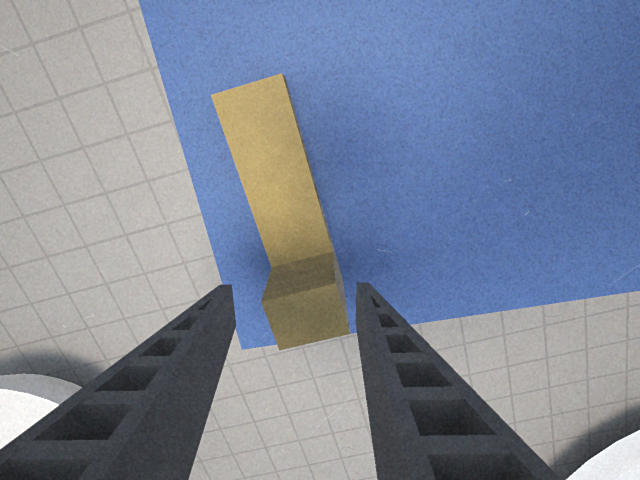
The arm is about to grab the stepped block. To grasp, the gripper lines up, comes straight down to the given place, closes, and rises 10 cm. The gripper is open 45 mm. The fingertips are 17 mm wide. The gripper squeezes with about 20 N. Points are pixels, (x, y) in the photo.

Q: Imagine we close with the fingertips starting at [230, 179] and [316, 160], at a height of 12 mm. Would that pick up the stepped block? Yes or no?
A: Yes
